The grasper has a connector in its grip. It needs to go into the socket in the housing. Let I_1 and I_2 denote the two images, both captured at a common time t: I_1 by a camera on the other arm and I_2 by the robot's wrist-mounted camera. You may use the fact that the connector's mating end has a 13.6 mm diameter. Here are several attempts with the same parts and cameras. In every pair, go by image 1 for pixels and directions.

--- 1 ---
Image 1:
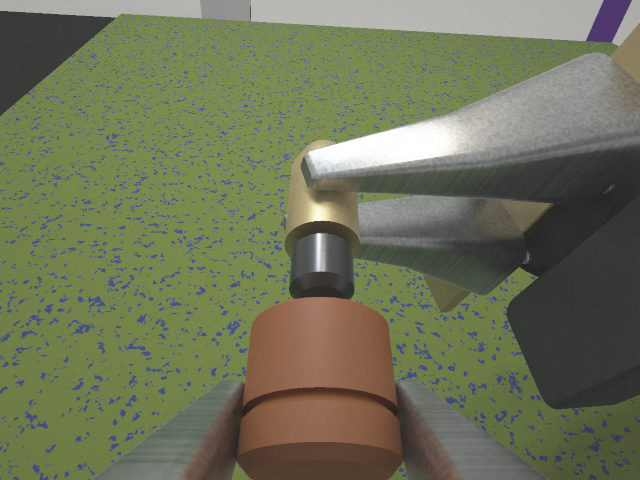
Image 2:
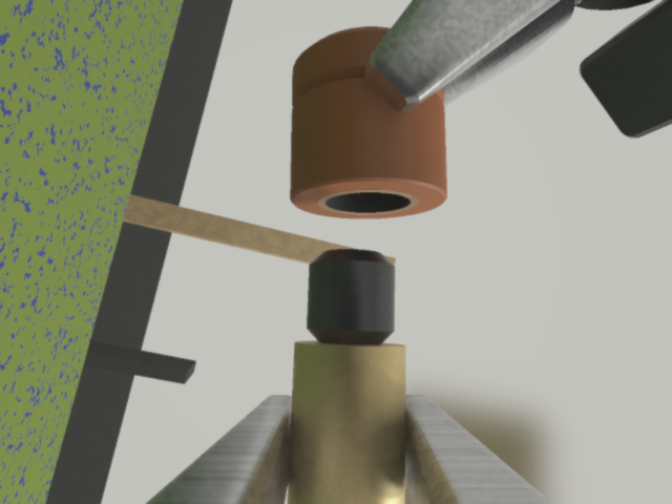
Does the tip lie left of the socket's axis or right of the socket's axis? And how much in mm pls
0.3 mm right
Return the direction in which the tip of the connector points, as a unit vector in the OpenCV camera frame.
[-0.01, 0.76, -0.65]

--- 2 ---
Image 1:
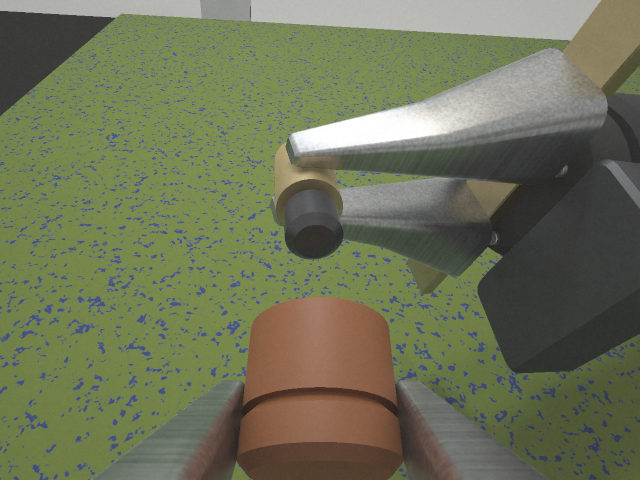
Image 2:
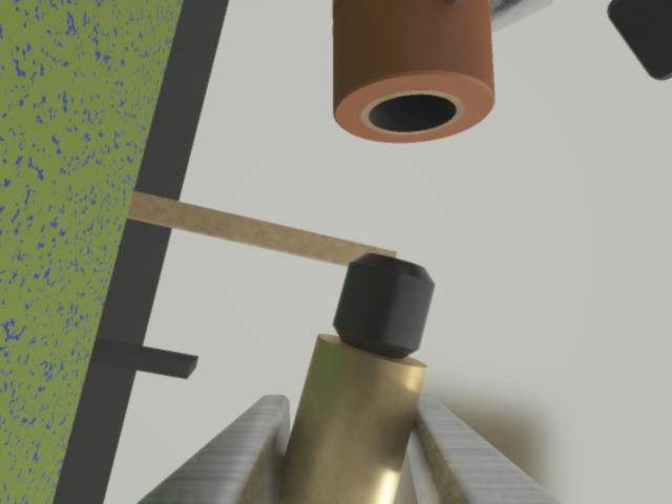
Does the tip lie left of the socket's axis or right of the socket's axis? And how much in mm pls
1.1 mm left
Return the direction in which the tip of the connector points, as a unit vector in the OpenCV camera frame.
[0.11, 0.59, -0.80]
